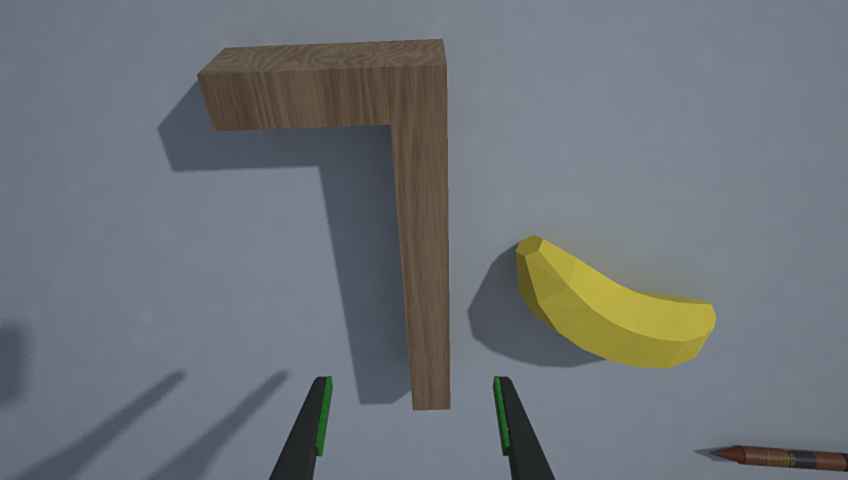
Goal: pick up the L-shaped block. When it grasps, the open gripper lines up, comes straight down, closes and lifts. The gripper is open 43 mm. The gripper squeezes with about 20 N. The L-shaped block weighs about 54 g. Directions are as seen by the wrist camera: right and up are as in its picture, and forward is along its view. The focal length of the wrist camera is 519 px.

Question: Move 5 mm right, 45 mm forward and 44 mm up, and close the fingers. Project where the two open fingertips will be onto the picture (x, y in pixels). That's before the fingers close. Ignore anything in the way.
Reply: (367, 222) and (489, 223)

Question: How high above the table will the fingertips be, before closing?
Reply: 17 mm

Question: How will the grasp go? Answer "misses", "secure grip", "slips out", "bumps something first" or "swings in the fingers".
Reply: secure grip

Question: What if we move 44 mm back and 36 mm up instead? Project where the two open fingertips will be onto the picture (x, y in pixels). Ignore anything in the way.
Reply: (289, 251) and (525, 252)

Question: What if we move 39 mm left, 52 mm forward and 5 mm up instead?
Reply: (252, 328) and (369, 328)

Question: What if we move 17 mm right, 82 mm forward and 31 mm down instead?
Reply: (405, 401) and (506, 401)

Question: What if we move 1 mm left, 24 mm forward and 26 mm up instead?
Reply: (344, 277) and (481, 277)
